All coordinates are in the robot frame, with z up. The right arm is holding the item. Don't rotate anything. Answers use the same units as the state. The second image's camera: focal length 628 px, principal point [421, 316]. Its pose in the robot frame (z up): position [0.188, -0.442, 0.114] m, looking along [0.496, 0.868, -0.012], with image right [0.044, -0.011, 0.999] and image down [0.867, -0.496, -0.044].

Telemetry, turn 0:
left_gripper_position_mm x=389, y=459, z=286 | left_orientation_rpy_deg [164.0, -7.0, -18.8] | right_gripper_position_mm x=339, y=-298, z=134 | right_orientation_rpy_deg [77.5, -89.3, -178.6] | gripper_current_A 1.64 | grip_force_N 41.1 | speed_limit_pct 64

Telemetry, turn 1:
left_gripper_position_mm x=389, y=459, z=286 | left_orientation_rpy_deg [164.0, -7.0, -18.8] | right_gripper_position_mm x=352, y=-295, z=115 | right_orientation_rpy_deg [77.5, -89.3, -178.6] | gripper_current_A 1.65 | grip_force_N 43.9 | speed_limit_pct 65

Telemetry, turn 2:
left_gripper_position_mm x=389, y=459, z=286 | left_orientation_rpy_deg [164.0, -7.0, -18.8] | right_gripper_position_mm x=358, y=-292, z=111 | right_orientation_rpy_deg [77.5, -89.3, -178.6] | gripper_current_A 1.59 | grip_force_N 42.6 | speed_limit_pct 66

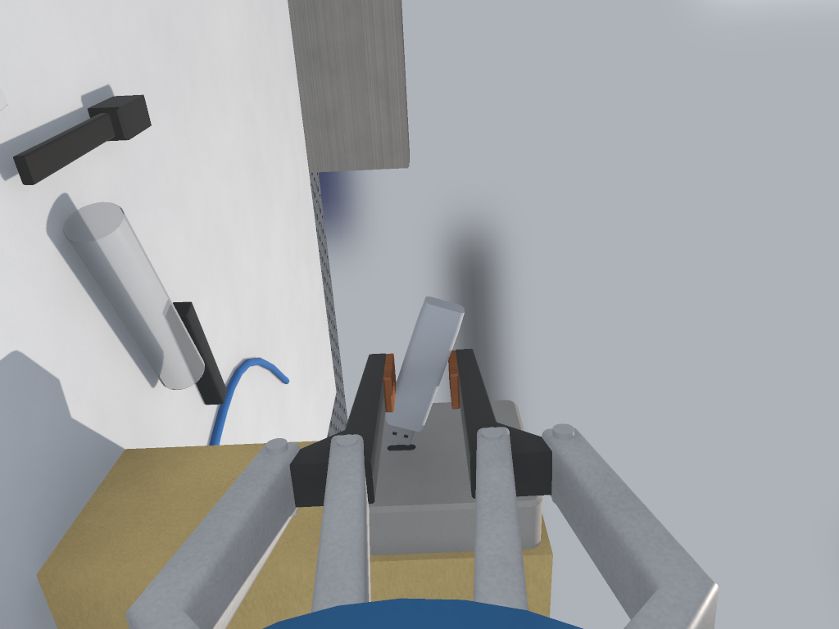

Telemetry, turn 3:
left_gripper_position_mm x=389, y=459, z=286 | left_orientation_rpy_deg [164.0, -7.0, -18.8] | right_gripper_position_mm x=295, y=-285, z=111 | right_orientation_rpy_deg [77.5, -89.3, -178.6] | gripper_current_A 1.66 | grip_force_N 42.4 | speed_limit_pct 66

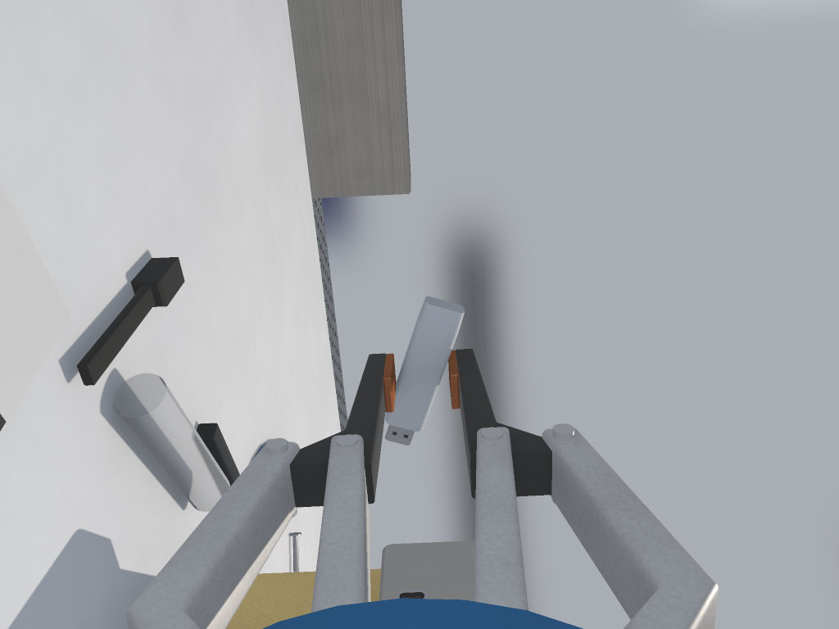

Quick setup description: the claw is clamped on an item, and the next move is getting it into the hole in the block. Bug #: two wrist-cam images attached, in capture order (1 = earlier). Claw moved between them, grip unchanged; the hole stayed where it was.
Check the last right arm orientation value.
[77.5, -89.3, -178.6]
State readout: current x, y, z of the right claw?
x=295, y=-285, z=111
